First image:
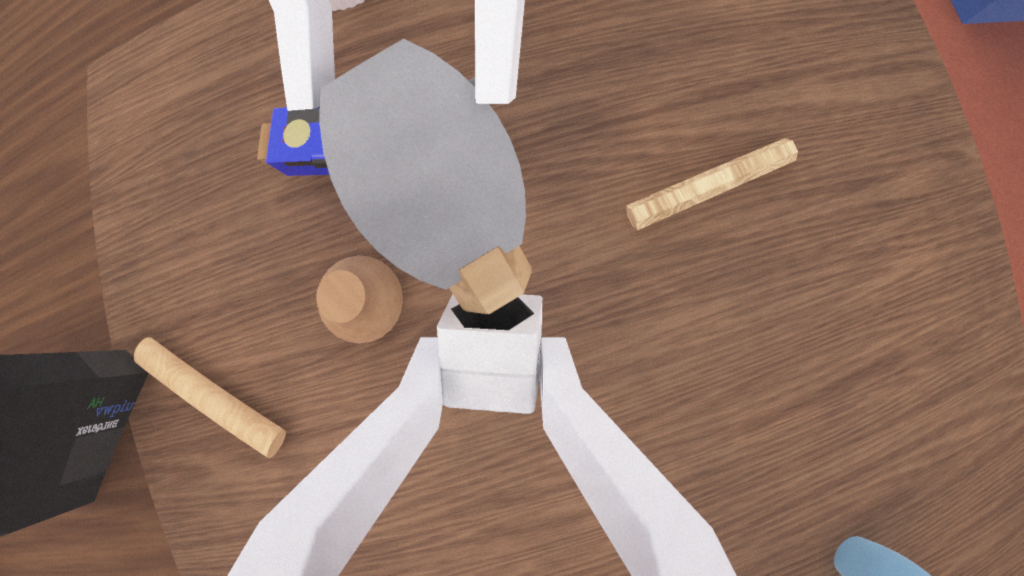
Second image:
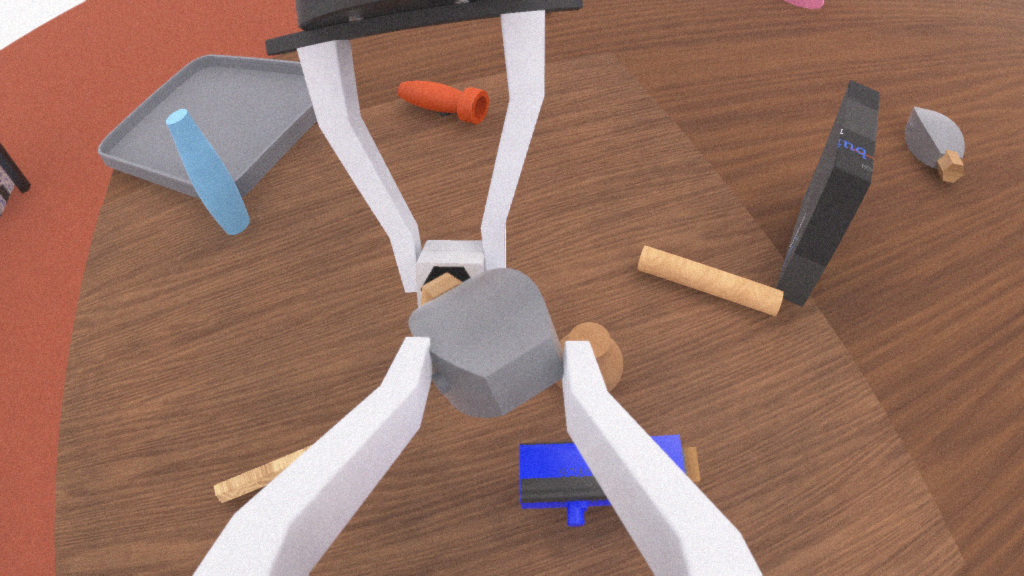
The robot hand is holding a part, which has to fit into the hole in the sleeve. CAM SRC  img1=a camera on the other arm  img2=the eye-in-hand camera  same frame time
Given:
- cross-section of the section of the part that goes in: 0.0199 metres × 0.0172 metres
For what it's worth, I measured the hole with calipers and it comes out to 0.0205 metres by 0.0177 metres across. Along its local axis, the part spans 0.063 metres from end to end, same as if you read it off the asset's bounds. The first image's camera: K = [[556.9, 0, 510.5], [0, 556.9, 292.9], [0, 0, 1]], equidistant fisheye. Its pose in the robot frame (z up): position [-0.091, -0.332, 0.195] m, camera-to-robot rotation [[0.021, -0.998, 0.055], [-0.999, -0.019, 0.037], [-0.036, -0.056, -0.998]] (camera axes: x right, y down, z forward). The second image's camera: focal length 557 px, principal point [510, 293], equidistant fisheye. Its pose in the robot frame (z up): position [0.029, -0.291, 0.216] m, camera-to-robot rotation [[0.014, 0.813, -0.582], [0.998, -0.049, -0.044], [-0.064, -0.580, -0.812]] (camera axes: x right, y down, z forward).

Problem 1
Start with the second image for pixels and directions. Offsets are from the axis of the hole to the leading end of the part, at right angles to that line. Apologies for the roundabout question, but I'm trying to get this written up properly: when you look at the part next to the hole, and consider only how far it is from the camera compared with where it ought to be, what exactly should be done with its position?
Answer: Move it closer to the camera
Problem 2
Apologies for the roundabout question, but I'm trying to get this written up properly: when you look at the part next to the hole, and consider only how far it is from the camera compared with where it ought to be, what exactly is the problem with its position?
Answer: It's too far from the camera
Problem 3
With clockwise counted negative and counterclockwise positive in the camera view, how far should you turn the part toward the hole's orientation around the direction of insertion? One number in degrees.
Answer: -21°
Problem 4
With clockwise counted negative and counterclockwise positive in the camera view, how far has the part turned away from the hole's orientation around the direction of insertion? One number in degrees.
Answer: +21°
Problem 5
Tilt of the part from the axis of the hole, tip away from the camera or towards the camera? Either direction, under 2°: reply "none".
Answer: away
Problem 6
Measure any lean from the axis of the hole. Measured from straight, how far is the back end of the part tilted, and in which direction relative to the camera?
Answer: 14°, toward the camera
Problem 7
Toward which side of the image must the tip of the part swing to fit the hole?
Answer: Right
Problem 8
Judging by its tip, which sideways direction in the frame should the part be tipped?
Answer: Right
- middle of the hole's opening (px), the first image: [492, 311]
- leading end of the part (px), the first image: [499, 291]
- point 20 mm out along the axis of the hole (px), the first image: [491, 235]
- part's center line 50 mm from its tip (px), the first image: [392, 114]
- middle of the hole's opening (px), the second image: [449, 290]
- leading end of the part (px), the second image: [443, 298]
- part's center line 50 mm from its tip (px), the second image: [504, 356]
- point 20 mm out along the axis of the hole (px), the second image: [442, 316]
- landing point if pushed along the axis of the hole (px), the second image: [445, 292]
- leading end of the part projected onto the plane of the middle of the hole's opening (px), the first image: [499, 309]
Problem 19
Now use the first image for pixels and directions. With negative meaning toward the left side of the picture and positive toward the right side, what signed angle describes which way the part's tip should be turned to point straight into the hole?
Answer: -28°
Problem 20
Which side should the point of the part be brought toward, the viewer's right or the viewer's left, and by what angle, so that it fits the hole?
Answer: The viewer's left, 28°
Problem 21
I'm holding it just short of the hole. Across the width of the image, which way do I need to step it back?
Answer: To the left.
